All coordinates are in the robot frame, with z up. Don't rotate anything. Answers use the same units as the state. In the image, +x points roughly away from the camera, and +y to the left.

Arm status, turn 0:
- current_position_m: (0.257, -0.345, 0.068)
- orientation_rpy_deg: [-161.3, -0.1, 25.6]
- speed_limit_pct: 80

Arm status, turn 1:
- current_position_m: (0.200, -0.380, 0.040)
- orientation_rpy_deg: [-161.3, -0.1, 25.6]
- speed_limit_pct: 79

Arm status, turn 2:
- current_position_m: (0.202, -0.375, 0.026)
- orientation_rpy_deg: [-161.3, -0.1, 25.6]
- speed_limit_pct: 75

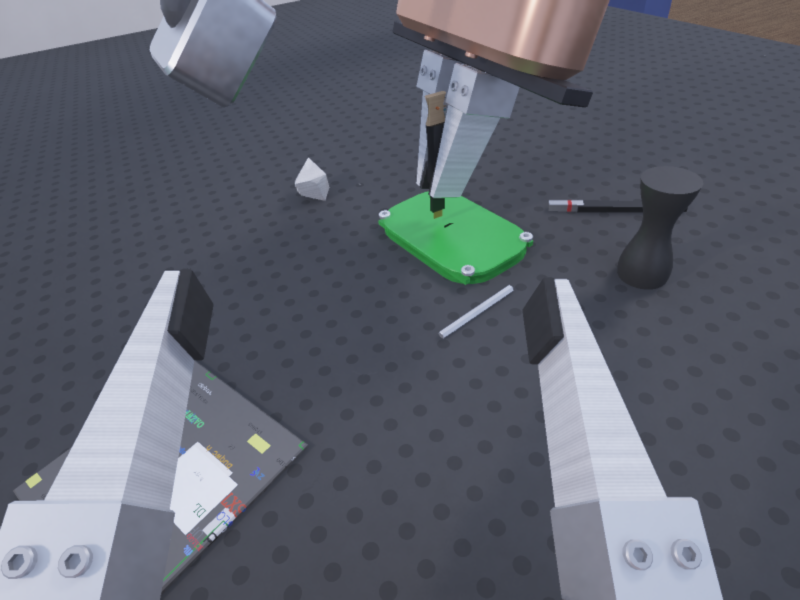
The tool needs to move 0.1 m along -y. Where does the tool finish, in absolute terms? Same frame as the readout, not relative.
(0.202, -0.475, 0.026)
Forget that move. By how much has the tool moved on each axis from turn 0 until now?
(-0.055, -0.030, -0.042)
